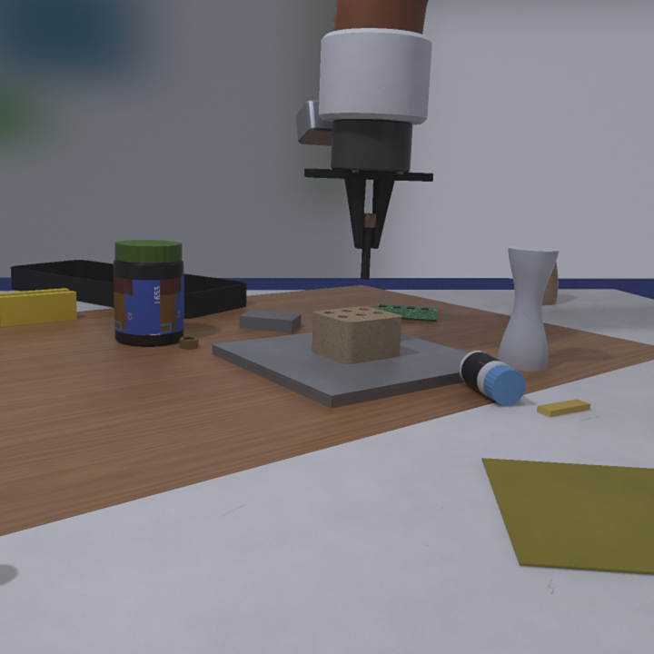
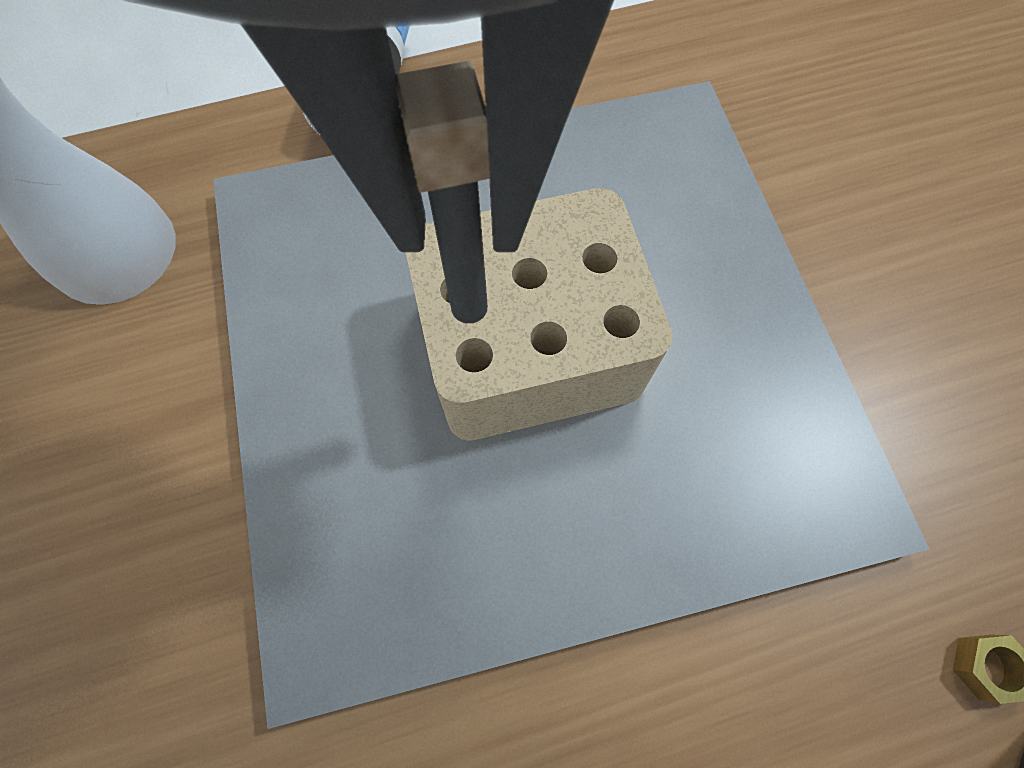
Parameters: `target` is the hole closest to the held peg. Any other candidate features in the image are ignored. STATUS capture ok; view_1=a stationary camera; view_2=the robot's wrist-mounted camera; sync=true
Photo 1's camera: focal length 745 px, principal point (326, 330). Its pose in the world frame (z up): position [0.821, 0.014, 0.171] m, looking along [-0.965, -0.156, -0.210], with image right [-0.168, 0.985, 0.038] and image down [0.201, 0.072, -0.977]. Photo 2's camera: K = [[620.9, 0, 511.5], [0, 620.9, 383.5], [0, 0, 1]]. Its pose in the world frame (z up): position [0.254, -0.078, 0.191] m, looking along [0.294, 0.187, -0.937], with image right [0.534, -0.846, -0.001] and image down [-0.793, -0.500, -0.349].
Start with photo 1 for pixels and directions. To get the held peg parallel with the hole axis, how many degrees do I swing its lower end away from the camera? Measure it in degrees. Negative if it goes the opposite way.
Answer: 0
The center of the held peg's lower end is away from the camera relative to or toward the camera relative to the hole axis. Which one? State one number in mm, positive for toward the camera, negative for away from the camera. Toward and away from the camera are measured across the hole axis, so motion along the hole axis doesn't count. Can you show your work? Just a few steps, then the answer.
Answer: Photo 1: lower end at (364, 279), hole at (364, 309)
Photo 2: lower end at (469, 307), hole at (474, 355)
Let g be the gap along the axis, d the offset away from photo 1's camera, and s the offset to the right in photo 1
s ≈ -0.6 mm
In photo 1 it looks 21.6 mm out along the axis: 0.98 g + 0.18 d = 21.6
In photo 2 it looks 8.3 mm out along the axis: 0.4 g - 0.75 d + 0.52 s = 8.3
Solving: g = 22.0 mm, d = 0.2 mm
Answer: -0.2
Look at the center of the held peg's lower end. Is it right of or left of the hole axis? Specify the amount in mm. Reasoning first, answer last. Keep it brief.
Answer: Lower end at (364, 279), hole at (364, 309)
Gap along the axis ≈ 22.0 mm
Pushed straight in, it lands at (363, 309)
Its miss has a component of 0.8 px left
Scale that way ≈ 1.38 px/mm
Offset = 0.8 / 1.38 = 0.6 mm
Answer: Left, 0.6 mm
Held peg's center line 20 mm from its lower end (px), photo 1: (366, 251)
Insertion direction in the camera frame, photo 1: [-0.04, 0.98, 0.21]
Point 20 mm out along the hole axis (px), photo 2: (467, 310)
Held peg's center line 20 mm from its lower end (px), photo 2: (460, 241)
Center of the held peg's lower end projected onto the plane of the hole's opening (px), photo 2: (476, 356)
